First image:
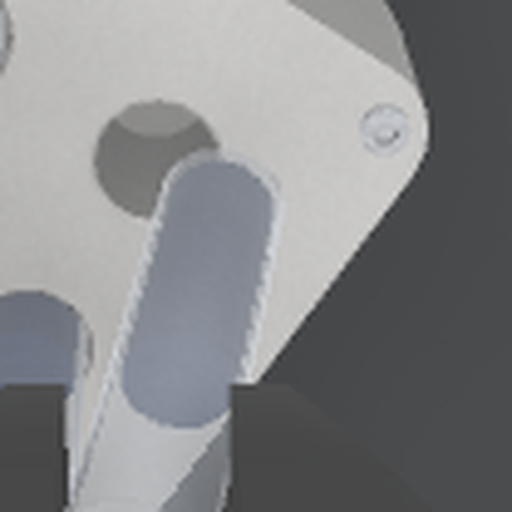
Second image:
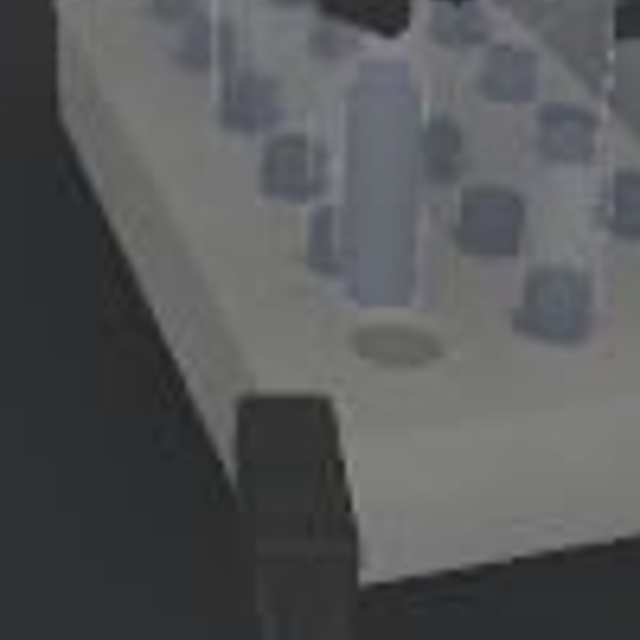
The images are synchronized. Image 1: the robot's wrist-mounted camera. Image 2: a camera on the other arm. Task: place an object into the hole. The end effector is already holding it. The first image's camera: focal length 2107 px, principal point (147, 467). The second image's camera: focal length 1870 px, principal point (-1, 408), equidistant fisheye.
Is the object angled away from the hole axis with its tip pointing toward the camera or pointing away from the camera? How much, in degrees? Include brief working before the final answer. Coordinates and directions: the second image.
Tip at (378, 302)
30 mm back along its center line: (383, 92)
If it were straight, that would be at (390, 109)
The difference has a component of 21.7 px away from the camera
At about 3.27 px/mm, that's 21.7 / 3.27 = 6.6 mm
Its rear end leans asin(6.6 / 30) = 13° that way, so its tip points toward the camera
So: Toward, 13°

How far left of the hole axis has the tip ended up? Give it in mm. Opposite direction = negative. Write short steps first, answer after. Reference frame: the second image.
Tip at (378, 302), hole at (398, 341)
Gap along the axis ≈ 9.9 mm
Pushed straight in, it lands at (373, 361)
Its miss has a component of 23.0 px left
Scale that way ≈ 6.93 px/mm
Offset = 23.0 / 6.93 = 3.3 mm
So: 3.3

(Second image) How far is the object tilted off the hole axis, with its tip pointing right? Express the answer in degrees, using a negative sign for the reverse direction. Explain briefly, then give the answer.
Tip at (378, 302)
30 mm back along its center line: (383, 92)
If it were straight, that would be at (390, 109)
The difference has a component of 8.7 px left
At about 7.49 px/mm, that's 8.7 / 7.49 = 1.2 mm
Its rear end leans asin(1.2 / 30) = 2° that way, so its tip points right
So: 2

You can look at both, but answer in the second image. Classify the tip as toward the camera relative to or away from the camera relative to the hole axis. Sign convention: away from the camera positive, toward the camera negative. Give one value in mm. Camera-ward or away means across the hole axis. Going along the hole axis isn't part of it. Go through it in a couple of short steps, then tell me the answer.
The second image: tip at (378, 302), hole at (398, 341)
The first image: tip at (223, 197), hole at (156, 164)
Let g be the gap along the axis, d the offset away from the second image's camera, and s the offset to the right in the second image
s ≈ -3.3 mm
In the second image it looks 5.2 mm out along the axis: 0.84 g + 0.55 d = 5.2
In the first image it looks 6.6 mm across the axis (right is positive): -0.83 d - 0.56 s = 6.6
Solving: g = 9.9 mm, d = -5.7 mm
So: -5.7
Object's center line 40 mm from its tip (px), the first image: (160, 450)
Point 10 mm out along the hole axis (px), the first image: (156, 202)
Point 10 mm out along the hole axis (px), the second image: (403, 282)
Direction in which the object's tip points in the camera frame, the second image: [0.04, 0.92, 0.38]
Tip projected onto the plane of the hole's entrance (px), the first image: (220, 159)

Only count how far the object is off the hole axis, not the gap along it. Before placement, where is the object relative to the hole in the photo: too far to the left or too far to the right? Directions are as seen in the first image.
It's too far to the right.

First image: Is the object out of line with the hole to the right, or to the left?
right
